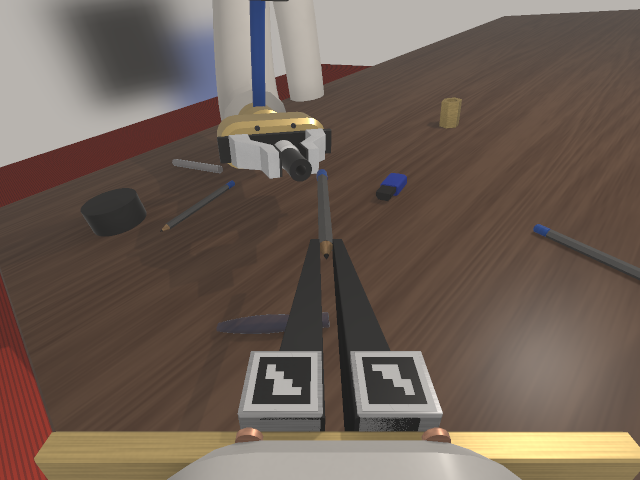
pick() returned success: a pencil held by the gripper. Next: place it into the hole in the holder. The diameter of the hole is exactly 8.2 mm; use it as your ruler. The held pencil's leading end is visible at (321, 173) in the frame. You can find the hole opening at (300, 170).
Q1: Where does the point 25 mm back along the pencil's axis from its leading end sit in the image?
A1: (322, 185)

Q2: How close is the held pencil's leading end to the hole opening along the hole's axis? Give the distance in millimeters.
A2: 10 mm

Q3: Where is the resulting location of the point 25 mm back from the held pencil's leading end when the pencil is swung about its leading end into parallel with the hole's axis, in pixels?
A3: (334, 185)

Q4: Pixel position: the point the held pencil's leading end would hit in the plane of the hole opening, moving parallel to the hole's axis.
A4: (317, 169)

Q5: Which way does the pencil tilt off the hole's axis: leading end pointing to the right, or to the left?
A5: Right

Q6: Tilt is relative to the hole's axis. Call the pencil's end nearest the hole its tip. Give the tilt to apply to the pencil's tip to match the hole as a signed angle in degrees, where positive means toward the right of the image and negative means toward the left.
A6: -19.0°
